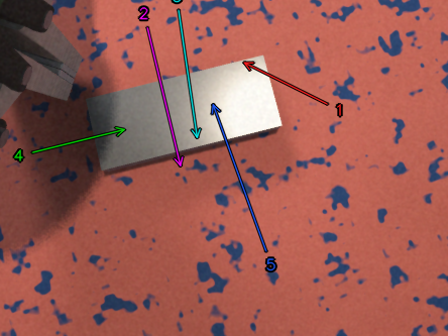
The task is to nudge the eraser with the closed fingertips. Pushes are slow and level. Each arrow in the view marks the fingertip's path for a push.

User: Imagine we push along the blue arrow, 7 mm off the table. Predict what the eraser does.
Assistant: It slides, and turns counterclockwise by about 35° (seen from above).
